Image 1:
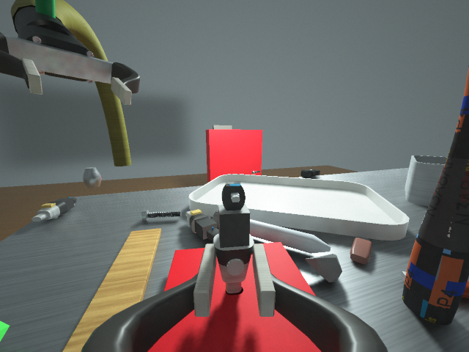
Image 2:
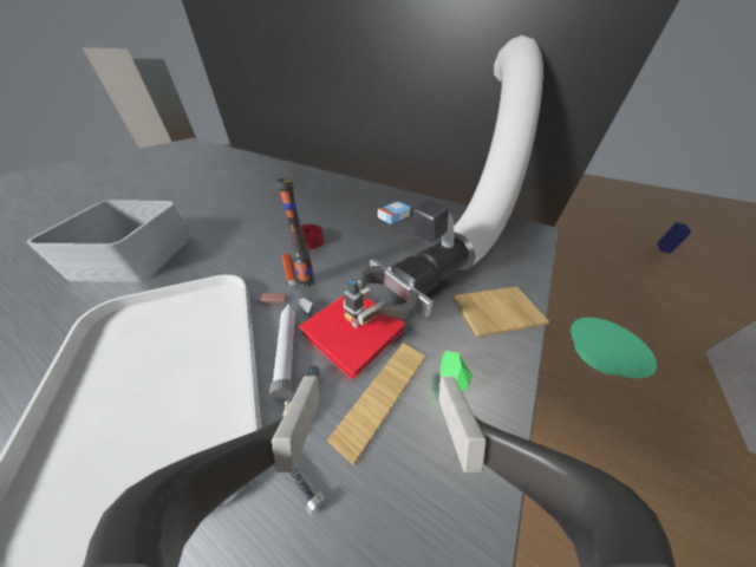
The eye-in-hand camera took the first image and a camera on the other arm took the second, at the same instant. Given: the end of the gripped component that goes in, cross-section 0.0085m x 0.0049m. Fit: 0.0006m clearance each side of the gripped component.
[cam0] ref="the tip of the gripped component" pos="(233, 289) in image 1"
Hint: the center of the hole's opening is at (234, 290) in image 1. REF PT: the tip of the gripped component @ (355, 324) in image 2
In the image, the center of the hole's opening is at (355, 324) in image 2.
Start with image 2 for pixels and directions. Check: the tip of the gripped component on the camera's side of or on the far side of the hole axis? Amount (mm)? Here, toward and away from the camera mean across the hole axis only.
0.5 mm to the camera's side
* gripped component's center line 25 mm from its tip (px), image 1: (233, 248)
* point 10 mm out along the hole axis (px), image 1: (234, 274)
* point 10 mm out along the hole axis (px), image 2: (355, 318)
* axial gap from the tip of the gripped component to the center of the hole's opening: 0.2 mm
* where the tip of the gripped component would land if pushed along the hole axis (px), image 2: (355, 325)
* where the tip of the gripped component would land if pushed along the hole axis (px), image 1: (233, 289)
